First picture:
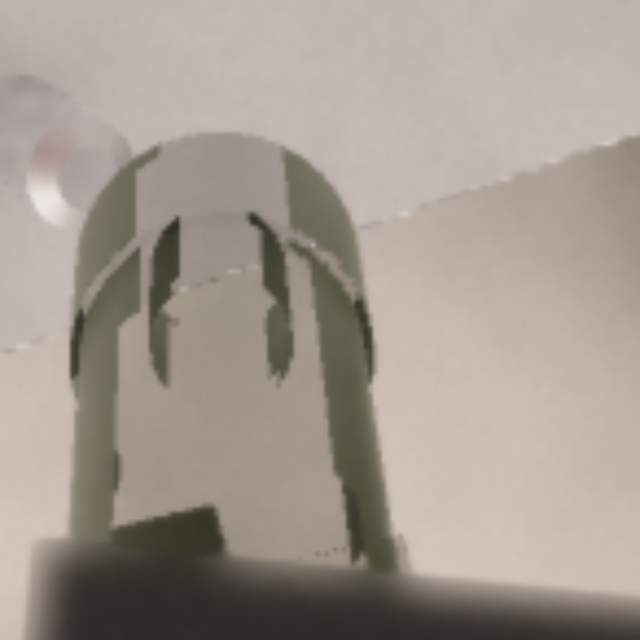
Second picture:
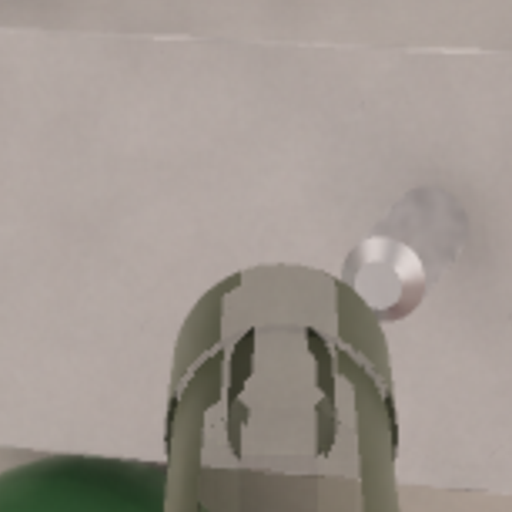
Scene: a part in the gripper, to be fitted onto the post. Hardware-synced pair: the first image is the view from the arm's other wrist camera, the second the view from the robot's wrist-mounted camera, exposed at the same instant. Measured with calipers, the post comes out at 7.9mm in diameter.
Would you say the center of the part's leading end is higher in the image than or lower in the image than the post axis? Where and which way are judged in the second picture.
Higher

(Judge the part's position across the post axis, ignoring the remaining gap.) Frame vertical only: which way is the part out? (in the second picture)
Toward the top

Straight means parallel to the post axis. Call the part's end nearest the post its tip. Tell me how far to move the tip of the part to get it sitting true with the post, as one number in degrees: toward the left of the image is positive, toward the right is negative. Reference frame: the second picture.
-16.9°

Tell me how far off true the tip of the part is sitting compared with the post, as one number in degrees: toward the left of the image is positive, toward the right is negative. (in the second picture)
16.9°

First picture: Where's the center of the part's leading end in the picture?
[218, 269]

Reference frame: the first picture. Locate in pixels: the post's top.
[88, 179]

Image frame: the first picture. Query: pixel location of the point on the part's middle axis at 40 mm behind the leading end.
[228, 515]

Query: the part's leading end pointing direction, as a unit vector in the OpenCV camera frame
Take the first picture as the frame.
[0.00, -0.44, 0.90]

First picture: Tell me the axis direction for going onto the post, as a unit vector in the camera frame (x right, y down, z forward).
[-0.28, -0.34, 0.90]

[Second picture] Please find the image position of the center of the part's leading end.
[281, 369]

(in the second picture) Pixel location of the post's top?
[378, 285]

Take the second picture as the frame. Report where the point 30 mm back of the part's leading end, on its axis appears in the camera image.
[281, 501]

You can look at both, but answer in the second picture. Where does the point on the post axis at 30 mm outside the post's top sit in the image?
[282, 396]

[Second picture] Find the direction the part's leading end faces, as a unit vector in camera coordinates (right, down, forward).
[0.00, -0.44, 0.90]

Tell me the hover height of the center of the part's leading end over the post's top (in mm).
26 mm

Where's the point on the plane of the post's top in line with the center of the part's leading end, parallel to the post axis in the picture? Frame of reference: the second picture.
[364, 275]

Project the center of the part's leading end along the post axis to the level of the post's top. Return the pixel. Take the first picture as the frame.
[108, 185]
